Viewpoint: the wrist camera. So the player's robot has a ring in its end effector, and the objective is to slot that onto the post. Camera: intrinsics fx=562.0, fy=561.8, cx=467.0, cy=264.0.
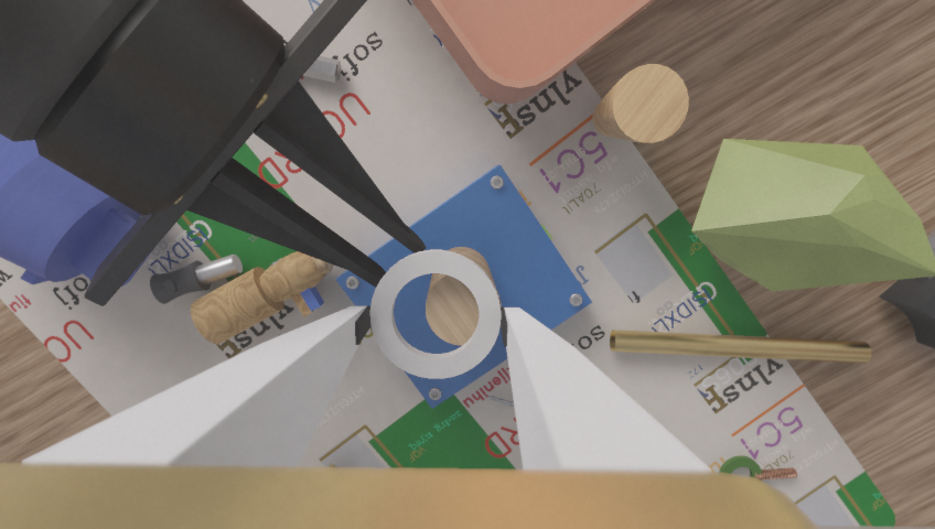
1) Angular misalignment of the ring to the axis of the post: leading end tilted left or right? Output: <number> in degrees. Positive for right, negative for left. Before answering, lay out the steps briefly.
Leading end at [436, 312]
10 mm back along its center line: [434, 320]
If it were straight, that would be at [435, 320]
The difference has a component of 1.0 px left
At about 3.23 px/mm, that's 1.0 / 3.23 = 0.3 mm
Its back end leans asin(0.3 / 10) = 2° that way, so its leading end points right
So: 2
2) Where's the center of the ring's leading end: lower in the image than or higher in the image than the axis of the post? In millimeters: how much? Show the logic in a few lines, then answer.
Leading end at [436, 312], post at [463, 309]
Gap along the axis ≈ 3.2 mm
Pushed straight on, it lands at [436, 310]
Its miss has a component of 1.3 px toward the bottom of the picture
Scale that way ≈ 2.92 px/mm
Offset = 1.3 / 2.92 = 0.4 mm
So: Lower, 0.4 mm
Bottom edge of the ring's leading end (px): [436, 373]
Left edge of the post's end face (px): [425, 309]
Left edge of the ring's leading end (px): [372, 312]
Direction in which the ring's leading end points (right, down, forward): [0.01, -0.16, 0.99]
